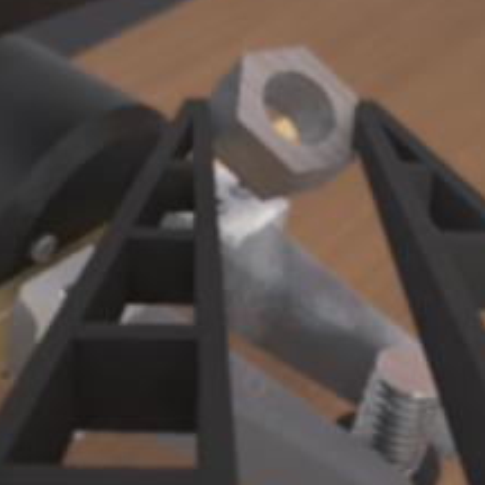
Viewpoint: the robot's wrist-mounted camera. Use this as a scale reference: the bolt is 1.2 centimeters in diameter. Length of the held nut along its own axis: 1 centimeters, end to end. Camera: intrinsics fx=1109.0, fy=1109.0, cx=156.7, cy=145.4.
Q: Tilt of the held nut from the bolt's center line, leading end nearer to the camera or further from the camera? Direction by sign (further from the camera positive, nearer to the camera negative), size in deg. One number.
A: 20

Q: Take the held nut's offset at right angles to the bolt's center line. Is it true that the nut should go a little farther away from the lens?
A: No

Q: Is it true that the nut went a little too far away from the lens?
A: Yes

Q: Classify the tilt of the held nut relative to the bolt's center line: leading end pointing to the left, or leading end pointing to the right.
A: left

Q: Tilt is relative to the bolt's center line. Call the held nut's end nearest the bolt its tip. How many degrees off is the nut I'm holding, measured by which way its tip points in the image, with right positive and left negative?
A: -24°

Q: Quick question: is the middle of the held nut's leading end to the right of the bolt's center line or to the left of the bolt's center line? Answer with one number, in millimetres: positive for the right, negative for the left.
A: -31

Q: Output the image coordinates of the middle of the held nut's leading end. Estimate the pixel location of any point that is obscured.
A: (264, 139)

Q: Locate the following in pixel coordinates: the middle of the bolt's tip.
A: (414, 369)

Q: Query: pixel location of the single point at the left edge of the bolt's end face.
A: (378, 357)

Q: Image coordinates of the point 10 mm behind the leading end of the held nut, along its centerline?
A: (299, 108)

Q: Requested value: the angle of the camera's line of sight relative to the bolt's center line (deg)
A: 50°

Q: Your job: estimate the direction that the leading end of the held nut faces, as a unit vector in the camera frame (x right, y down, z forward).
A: [-0.41, 0.44, 0.80]

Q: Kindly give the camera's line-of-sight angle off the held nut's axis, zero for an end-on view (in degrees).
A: 42°

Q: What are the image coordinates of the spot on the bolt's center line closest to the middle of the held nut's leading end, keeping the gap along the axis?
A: (468, 220)

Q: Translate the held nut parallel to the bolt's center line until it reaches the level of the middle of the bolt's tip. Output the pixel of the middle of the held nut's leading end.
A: (231, 286)

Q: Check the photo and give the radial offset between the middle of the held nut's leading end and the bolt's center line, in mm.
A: 32 mm
